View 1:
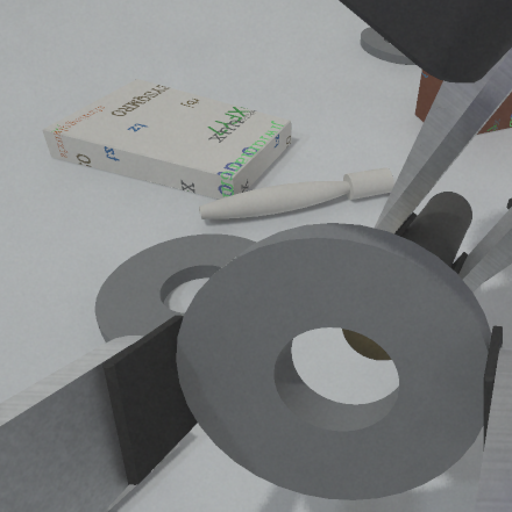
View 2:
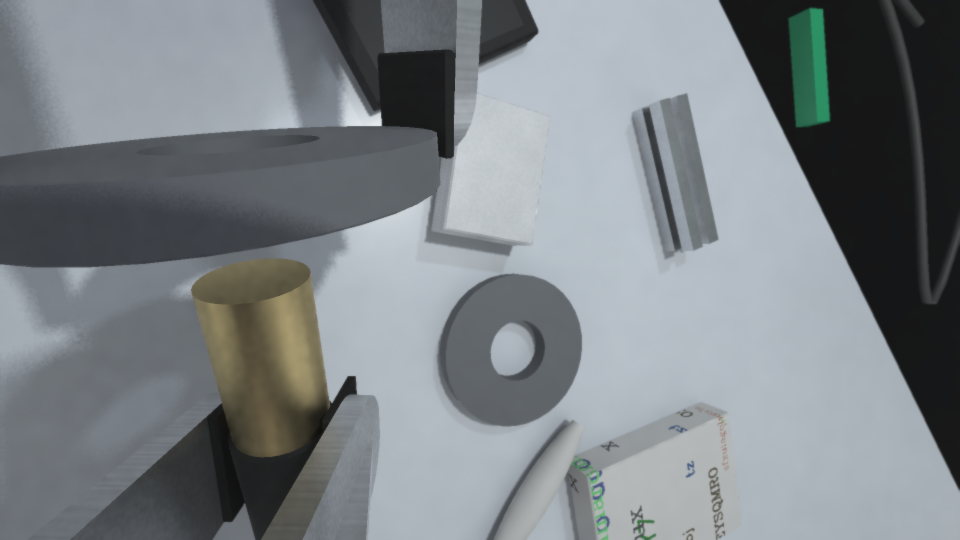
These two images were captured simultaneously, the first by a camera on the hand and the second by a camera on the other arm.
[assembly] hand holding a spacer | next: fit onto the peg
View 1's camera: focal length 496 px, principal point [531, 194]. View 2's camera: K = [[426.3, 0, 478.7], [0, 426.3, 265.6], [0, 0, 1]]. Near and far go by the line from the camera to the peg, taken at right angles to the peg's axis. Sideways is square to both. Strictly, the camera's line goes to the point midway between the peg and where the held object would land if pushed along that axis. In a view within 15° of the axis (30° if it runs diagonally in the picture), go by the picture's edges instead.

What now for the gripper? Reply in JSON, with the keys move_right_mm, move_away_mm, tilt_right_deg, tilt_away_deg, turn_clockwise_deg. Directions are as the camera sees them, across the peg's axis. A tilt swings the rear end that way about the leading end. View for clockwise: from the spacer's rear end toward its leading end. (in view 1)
{"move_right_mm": 1.7, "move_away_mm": 0.4, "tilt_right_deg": -3, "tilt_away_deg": -2, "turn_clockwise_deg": 0}
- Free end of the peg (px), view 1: [379, 327]
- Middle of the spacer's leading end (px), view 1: [350, 357]
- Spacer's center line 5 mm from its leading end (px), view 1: [341, 374]
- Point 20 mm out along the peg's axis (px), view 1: [344, 383]
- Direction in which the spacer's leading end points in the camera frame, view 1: [-0.02, -0.30, 0.95]
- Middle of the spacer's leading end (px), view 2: [248, 194]
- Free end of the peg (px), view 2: [253, 278]
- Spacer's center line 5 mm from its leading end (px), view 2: [239, 158]
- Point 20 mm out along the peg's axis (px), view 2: [226, 147]
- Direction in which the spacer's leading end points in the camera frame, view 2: [0.04, 0.92, 0.38]
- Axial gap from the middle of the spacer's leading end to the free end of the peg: 13.5 mm
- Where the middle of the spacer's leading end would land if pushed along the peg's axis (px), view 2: [264, 279]
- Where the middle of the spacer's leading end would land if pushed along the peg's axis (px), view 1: [373, 321]
